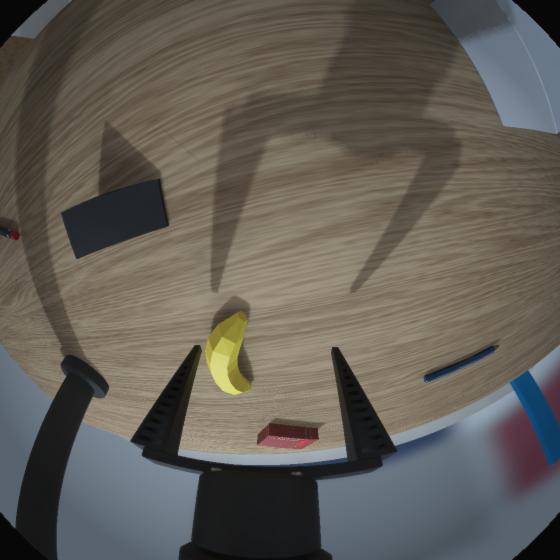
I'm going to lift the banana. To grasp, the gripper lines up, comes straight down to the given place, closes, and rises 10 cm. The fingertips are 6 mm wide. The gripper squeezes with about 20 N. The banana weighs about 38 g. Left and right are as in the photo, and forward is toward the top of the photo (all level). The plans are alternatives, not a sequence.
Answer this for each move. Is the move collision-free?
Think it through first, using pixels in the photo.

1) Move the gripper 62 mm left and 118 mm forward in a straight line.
Path of the gripper's tip: (265, 350) to (134, 175)
Height above the table: 27 mm to 27 mm
After 102 mm, a finger hits the wedge at (99, 237).
Answer: No.

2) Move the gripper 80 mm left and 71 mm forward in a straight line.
Path of the gripper's tip: (265, 350) to (127, 260)
Height above the table: 27 mm to 27 mm
Nothing is in the way.
Answer: Yes.

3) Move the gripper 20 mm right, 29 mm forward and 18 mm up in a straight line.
Path of the gripper's tip: (265, 350) to (298, 342)
Height above the table: 27 mm to 45 mm
Nothing is in the way.
Answer: Yes.
